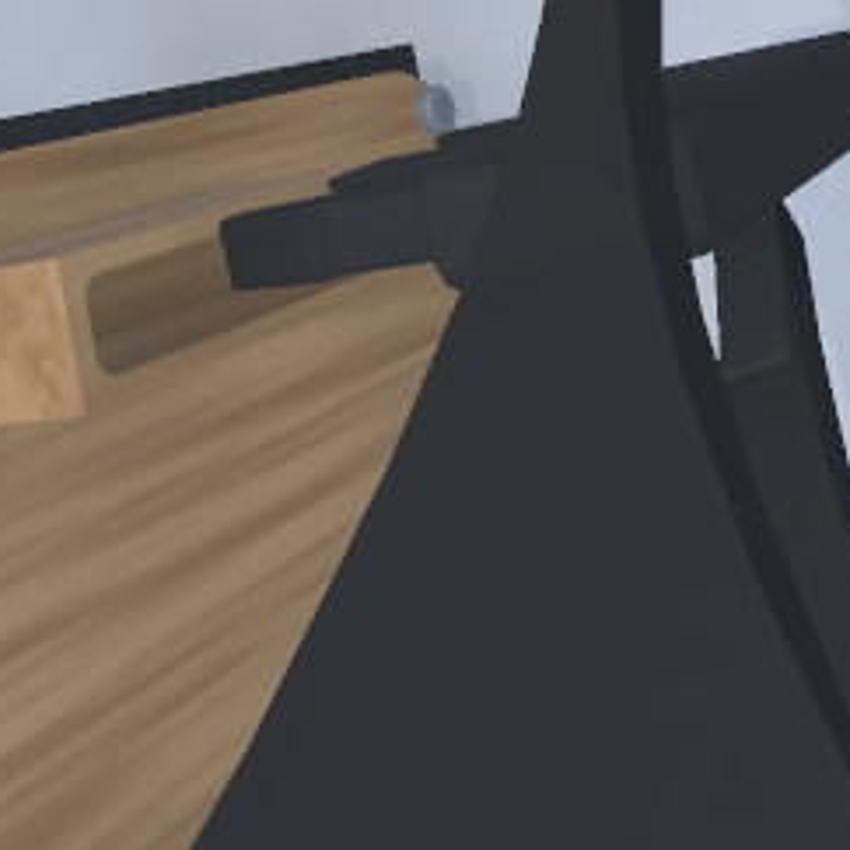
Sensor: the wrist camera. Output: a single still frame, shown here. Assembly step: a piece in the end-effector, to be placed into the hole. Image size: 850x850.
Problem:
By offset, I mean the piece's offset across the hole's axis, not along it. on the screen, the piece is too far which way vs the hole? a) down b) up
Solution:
b

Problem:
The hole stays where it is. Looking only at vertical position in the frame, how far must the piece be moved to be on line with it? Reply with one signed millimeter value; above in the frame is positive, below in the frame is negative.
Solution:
-3.7 mm

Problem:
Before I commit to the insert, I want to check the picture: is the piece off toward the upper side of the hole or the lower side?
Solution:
It's off toward the upper side in the picture.

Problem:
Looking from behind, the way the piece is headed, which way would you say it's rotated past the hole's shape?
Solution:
Counterclockwise.

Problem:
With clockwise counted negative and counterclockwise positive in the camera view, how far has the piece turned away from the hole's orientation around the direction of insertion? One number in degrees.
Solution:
+3°

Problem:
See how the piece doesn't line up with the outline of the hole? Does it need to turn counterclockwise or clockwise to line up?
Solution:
clockwise

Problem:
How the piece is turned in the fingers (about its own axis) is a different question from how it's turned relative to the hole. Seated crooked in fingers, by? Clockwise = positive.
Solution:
+31°

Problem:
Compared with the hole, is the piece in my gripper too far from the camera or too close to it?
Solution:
It's too far from the camera.

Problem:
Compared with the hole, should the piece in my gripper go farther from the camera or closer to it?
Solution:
It should go closer to the camera.
